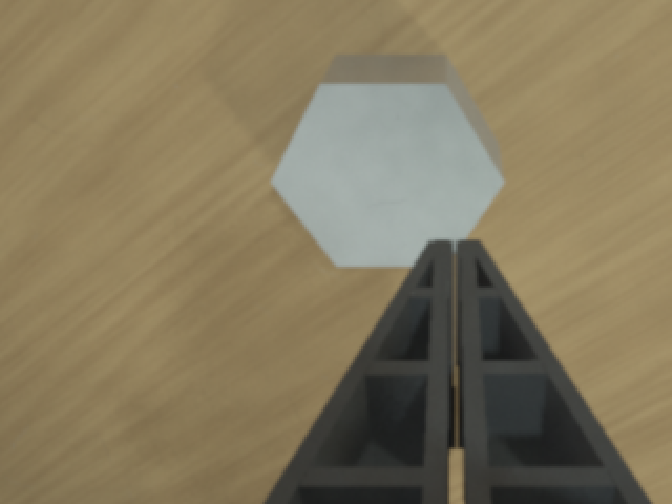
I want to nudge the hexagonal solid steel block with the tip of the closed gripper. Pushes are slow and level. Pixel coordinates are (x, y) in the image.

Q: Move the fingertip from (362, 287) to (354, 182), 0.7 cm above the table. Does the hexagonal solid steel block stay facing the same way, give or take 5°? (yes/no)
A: no

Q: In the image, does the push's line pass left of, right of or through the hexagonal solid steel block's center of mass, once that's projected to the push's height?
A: Left of it

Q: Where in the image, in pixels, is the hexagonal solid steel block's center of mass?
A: (391, 161)

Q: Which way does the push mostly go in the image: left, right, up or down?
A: up
